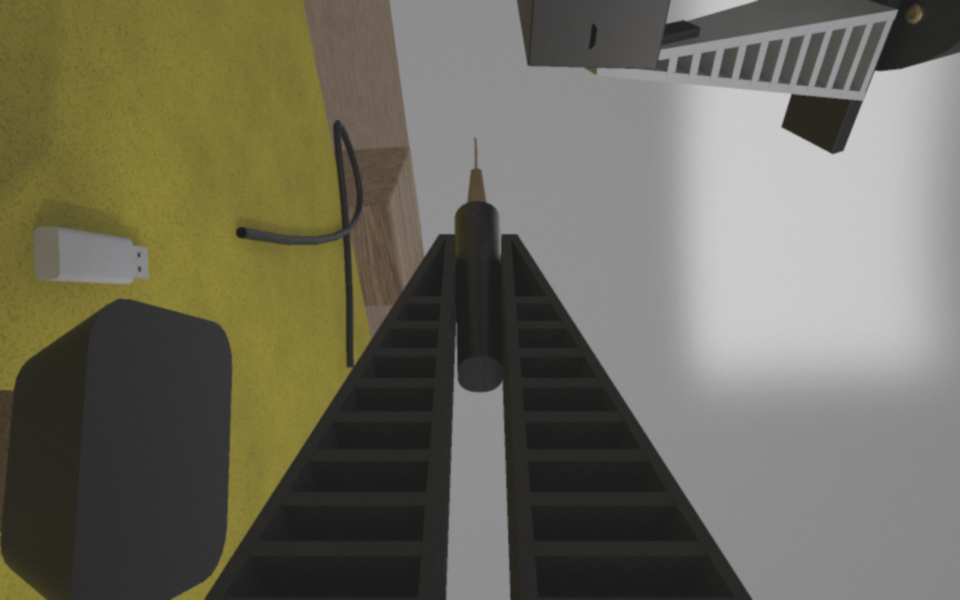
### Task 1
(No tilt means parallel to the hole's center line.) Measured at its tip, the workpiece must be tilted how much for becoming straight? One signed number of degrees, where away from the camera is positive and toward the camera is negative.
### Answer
+2.2°

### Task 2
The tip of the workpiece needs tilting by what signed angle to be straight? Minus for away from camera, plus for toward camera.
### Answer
-2.2°

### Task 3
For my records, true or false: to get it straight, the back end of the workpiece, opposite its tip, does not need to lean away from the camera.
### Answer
True

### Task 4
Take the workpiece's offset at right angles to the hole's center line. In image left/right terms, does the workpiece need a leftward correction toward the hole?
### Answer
No

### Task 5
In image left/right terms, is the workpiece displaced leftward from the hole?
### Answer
Yes

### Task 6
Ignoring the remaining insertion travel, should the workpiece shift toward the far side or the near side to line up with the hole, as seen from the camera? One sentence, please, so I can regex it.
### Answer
It should shift toward the near side.

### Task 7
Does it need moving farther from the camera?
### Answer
No.

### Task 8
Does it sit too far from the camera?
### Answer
Yes.
